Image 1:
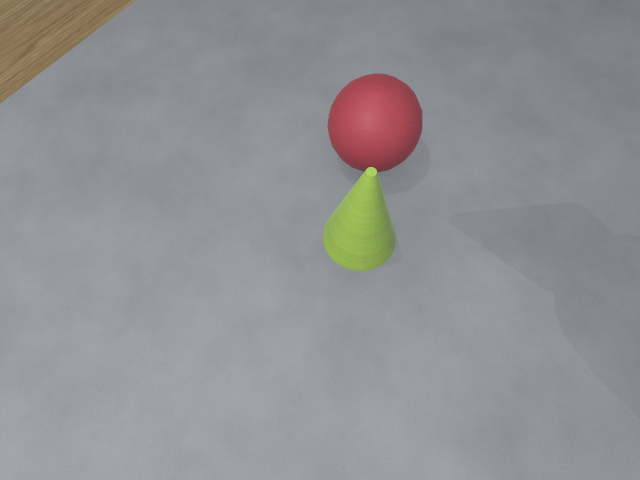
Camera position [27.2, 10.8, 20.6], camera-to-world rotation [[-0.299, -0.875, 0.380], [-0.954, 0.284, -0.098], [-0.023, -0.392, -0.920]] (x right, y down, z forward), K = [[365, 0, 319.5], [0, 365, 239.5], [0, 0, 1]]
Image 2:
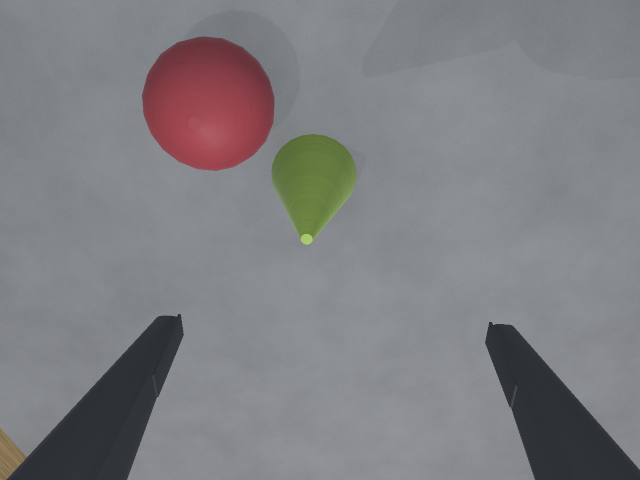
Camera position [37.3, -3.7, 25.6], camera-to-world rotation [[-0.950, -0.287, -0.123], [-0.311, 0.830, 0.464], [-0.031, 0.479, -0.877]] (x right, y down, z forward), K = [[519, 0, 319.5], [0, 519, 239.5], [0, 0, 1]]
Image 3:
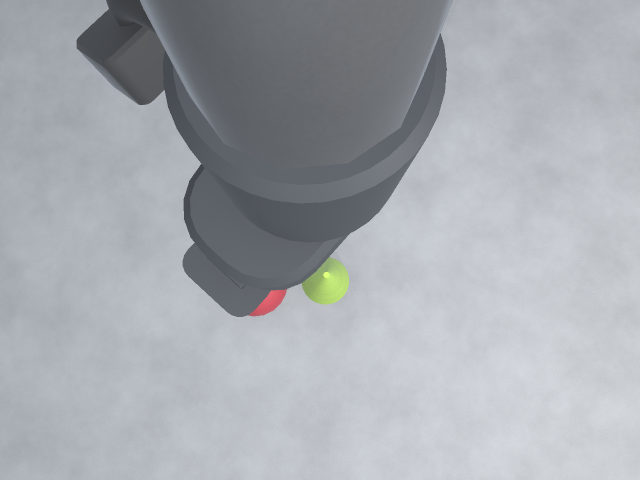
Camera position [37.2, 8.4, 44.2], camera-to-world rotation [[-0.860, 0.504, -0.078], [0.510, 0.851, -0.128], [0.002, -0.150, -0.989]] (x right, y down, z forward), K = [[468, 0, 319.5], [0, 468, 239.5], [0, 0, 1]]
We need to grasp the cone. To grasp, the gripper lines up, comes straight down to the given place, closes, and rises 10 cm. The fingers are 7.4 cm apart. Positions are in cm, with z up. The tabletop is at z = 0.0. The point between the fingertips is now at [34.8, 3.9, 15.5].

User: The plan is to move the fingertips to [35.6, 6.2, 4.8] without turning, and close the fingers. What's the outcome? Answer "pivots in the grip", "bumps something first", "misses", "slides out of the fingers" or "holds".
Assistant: holds
